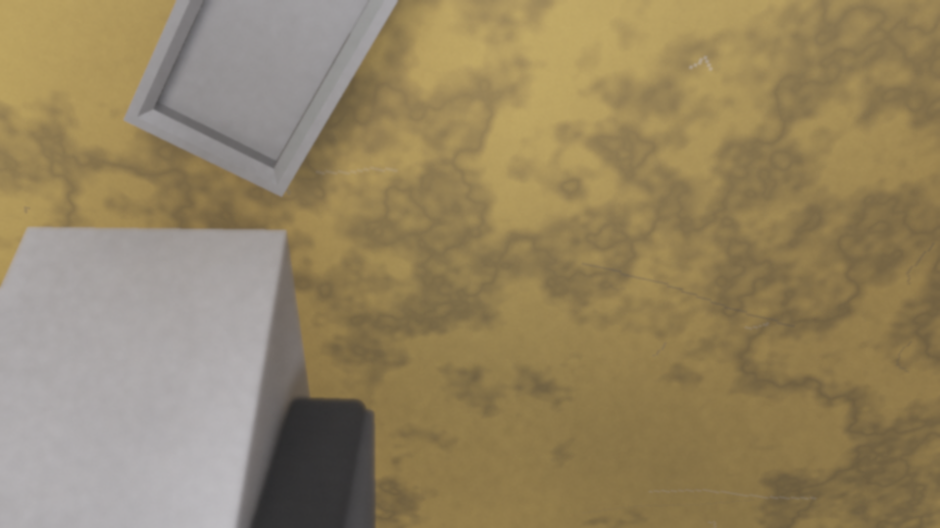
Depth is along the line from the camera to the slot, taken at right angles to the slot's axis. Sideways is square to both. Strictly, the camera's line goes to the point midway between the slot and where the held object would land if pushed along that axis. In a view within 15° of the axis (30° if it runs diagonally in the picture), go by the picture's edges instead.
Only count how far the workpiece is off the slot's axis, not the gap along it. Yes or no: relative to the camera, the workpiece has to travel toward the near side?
No
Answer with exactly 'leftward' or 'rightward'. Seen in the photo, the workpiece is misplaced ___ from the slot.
rightward
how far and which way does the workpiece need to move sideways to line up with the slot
7.3 mm left
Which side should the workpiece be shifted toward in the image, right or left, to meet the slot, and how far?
Left, 7.3 mm
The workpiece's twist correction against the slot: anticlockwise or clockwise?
The twist correction is clockwise.
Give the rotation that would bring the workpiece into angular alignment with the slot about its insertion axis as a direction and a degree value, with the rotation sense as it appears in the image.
clockwise 30 deg
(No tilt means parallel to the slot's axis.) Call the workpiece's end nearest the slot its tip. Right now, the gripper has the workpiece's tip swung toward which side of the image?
Left
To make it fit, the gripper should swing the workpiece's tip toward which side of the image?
Right
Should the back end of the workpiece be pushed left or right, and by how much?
Left, 5°
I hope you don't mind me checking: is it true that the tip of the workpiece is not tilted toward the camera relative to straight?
No
